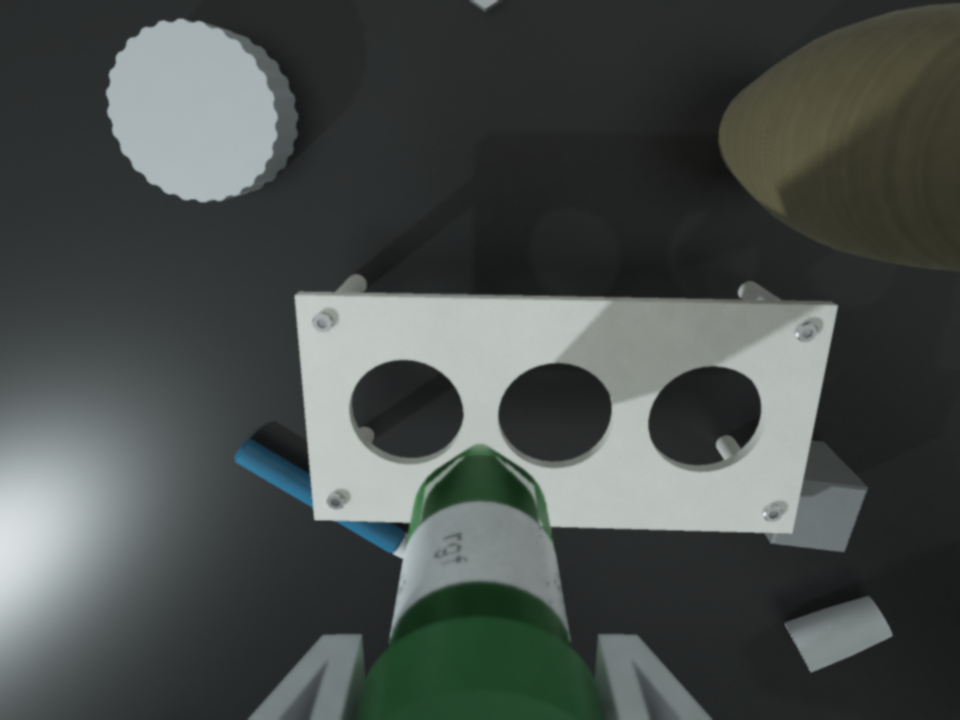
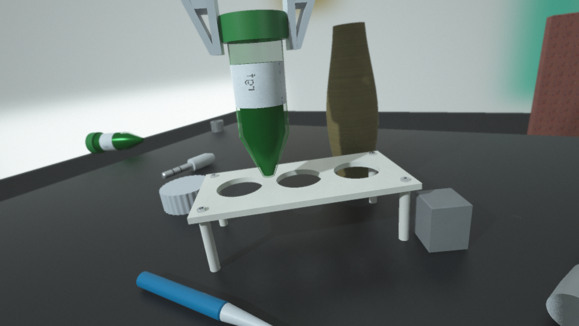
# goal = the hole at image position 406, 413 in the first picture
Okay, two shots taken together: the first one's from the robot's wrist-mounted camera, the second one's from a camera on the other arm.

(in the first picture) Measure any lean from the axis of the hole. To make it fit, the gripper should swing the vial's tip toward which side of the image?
Right

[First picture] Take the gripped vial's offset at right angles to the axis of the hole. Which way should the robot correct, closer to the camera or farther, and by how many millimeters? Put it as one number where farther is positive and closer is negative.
-3 mm

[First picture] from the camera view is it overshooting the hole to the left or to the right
to the right
